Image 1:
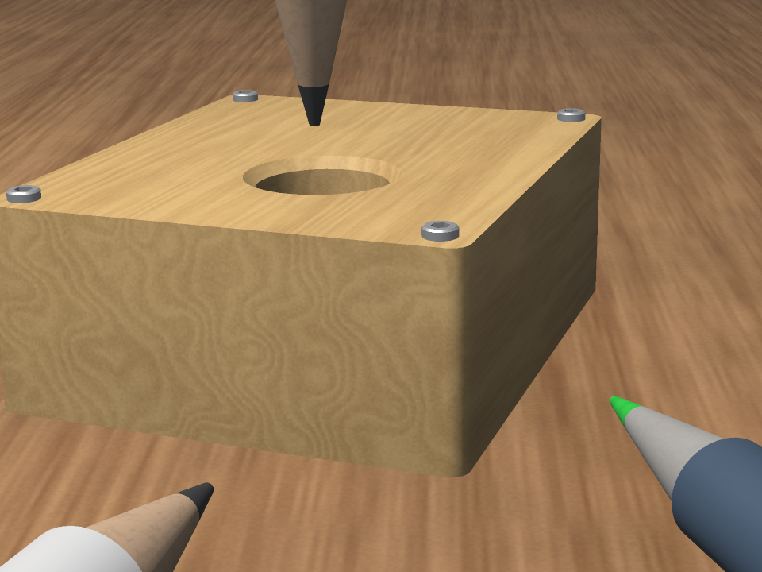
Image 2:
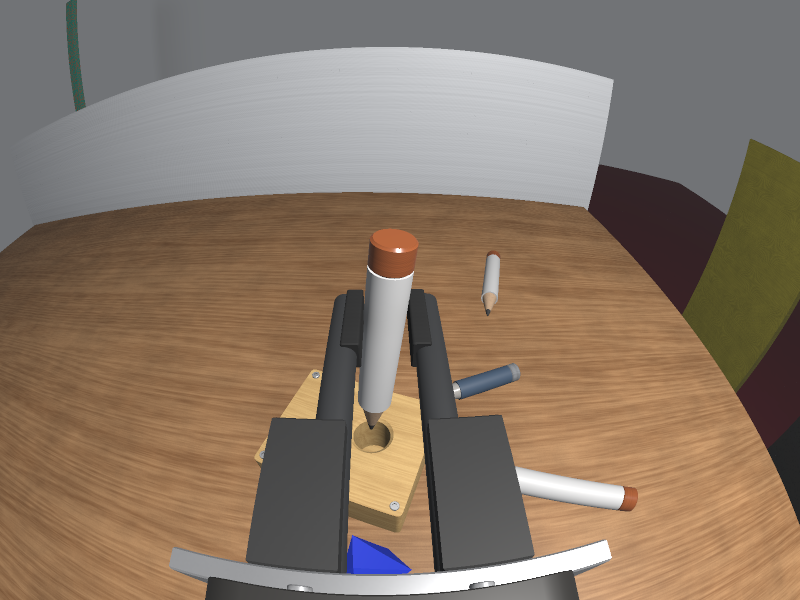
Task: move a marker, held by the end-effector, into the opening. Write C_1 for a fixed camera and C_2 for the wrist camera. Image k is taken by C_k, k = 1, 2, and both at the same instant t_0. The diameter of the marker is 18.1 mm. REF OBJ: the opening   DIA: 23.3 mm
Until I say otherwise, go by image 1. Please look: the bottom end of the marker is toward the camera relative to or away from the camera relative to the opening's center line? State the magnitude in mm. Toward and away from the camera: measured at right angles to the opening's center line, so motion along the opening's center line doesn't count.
0 mm
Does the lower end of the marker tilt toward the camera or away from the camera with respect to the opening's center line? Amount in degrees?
away, 6.0 degrees
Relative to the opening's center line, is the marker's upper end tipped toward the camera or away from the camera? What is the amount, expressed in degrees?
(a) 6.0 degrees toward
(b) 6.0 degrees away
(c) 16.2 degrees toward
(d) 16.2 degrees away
a
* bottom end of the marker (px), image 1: [314, 124]
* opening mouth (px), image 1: [322, 174]
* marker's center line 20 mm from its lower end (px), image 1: [311, 8]
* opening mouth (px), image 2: [371, 434]
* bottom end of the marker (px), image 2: [371, 428]
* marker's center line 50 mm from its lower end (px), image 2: [377, 375]
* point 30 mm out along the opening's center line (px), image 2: [369, 406]
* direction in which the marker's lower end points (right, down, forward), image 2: [-0.12, 0.80, 0.59]
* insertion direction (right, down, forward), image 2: [-0.02, 0.80, 0.60]
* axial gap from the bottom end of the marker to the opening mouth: 9 mm
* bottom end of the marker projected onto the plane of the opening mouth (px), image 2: [371, 435]
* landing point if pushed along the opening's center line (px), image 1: [316, 174]
